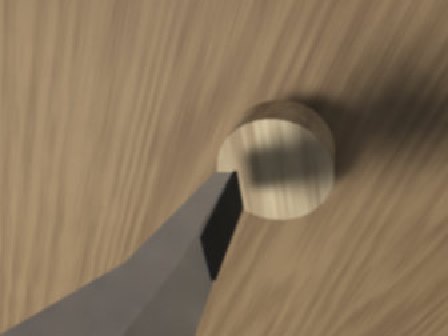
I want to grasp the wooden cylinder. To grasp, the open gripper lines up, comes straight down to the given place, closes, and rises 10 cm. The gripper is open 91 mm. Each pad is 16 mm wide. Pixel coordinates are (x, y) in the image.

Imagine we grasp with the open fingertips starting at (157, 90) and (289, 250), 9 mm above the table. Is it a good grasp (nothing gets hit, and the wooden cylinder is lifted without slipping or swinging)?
No.
